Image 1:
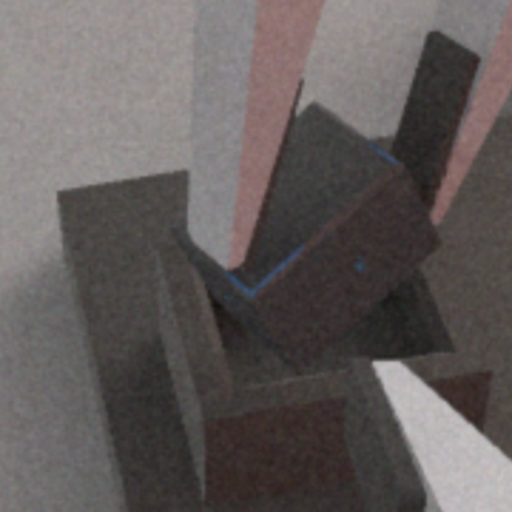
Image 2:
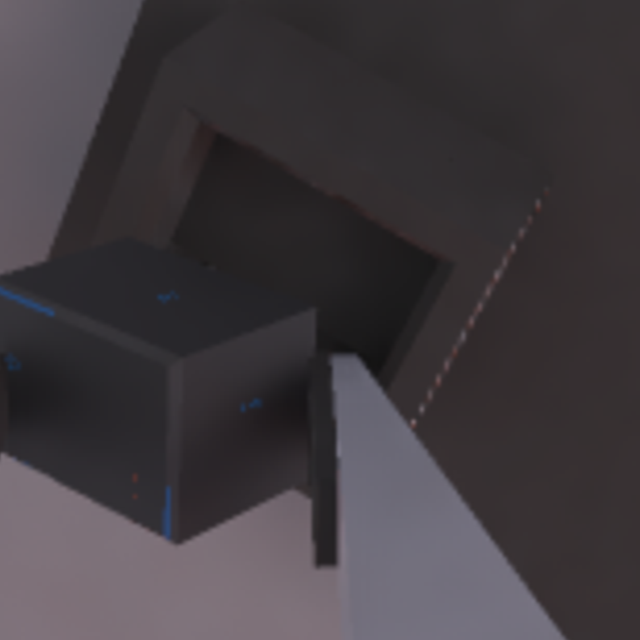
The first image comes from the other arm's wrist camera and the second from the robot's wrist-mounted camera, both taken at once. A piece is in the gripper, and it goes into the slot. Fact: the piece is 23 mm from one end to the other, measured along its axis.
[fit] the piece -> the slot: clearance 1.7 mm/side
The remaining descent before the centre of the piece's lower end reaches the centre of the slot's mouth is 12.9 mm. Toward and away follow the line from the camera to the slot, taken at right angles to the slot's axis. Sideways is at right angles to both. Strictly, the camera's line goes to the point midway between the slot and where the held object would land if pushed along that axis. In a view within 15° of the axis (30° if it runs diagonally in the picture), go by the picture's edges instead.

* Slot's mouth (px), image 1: (317, 305)
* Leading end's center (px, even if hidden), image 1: (329, 276)
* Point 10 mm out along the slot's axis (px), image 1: (319, 265)
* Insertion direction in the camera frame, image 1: [0.06, 0.70, 0.71]
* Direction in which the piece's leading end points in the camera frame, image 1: [0.41, 0.58, 0.70]
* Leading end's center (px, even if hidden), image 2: (220, 352)
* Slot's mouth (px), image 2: (275, 273)
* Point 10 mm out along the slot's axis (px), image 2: (243, 309)
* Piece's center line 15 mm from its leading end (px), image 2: (127, 388)
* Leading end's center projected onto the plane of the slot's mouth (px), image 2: (262, 304)
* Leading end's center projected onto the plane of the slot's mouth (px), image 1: (326, 328)

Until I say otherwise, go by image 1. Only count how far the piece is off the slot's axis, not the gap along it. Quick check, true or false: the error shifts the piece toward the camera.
True

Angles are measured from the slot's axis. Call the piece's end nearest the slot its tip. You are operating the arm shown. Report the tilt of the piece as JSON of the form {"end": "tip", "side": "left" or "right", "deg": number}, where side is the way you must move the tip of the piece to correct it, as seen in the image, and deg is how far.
{"end": "tip", "side": "left", "deg": 20}

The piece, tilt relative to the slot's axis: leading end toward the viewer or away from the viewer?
Away

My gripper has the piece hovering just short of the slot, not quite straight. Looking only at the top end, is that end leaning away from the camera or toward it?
Toward the camera.

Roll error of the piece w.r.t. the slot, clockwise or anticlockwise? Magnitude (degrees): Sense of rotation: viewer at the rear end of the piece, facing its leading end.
Anticlockwise, 24°

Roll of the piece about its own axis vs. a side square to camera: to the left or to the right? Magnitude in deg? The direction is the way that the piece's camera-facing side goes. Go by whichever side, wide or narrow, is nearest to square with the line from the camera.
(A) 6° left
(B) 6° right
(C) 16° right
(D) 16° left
C
